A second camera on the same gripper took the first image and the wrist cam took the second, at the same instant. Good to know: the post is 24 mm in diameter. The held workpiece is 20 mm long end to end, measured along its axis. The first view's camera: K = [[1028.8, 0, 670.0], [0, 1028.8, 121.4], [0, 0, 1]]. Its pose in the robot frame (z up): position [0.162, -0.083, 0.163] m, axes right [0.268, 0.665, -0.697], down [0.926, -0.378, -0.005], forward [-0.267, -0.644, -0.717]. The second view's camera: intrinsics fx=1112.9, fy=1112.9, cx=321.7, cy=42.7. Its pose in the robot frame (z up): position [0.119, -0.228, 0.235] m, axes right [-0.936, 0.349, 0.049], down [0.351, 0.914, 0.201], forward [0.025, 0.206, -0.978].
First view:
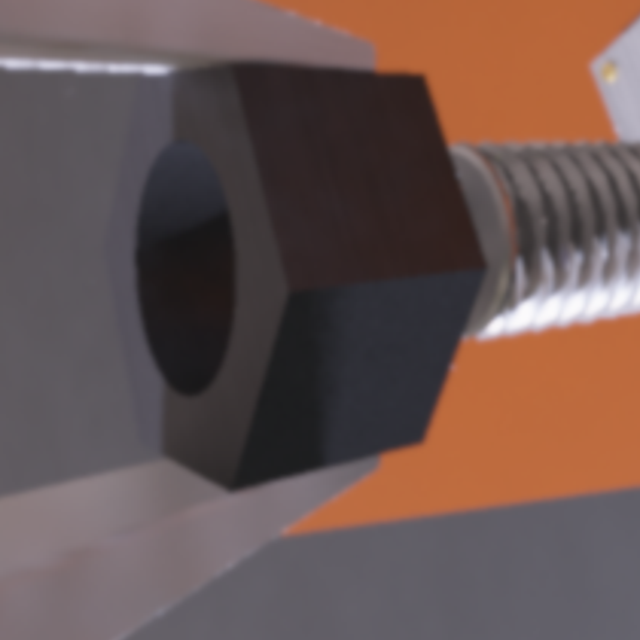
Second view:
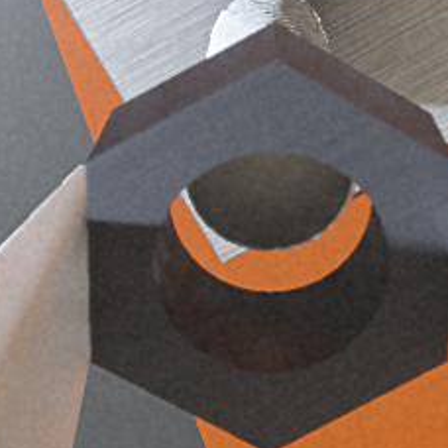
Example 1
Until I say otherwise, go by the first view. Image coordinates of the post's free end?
x=447, y=242
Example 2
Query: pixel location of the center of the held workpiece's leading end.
x=370, y=249
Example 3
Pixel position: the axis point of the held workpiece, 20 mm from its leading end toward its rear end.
x=185, y=266
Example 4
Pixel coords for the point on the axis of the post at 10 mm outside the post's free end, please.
x=371, y=249
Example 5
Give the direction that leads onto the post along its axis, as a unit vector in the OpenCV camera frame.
[0.70, 0.00, 0.72]
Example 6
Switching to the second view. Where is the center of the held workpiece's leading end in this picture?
x=271, y=197
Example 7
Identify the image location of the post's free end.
x=270, y=171
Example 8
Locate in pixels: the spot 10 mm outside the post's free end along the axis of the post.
x=271, y=197
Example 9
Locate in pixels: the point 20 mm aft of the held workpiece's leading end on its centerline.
x=272, y=263
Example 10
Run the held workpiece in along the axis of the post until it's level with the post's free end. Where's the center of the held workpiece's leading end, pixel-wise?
x=270, y=171
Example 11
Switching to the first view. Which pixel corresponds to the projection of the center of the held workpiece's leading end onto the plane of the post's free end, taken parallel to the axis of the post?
x=447, y=242
